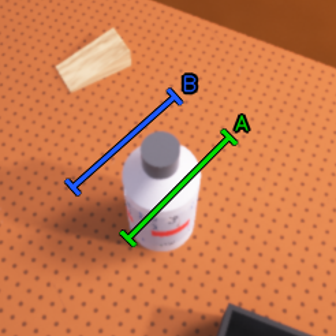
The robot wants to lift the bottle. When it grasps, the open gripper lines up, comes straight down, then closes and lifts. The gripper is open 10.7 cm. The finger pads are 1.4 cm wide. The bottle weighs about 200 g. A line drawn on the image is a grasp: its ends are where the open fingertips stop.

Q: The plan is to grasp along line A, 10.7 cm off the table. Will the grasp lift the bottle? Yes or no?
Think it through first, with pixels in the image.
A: Open fingertips: (128, 238) and (229, 137)
Way in: clear.
The fingers overlap it by 0.3 cm from their tips.
They meet a corner or a slope.
That's too steep for friction to hold.
Answer: No
